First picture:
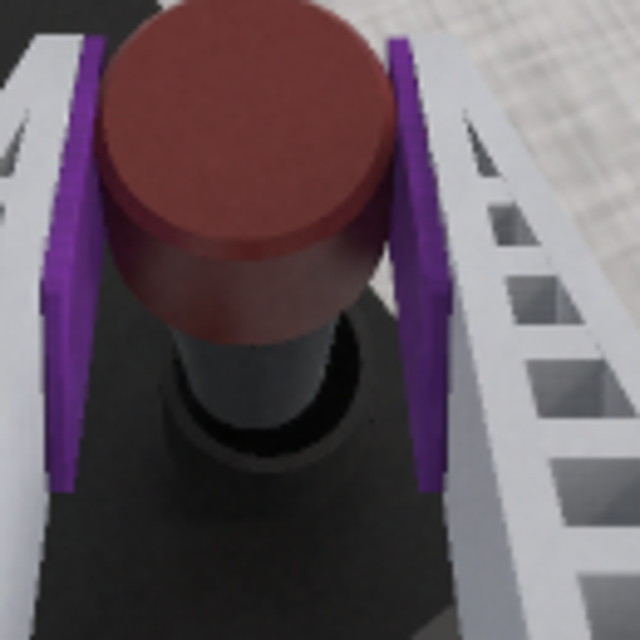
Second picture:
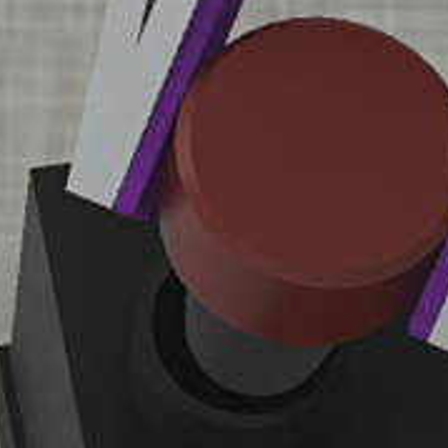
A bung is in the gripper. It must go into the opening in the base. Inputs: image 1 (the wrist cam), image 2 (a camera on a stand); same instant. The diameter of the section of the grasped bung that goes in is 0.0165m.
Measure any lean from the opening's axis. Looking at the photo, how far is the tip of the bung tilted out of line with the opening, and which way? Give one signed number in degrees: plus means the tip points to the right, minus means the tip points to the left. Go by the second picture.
-2°
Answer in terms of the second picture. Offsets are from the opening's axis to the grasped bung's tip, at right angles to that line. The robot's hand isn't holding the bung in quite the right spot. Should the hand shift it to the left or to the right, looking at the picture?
It should shift it to the left.
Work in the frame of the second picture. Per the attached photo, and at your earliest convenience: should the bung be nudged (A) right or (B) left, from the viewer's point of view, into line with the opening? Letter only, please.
B
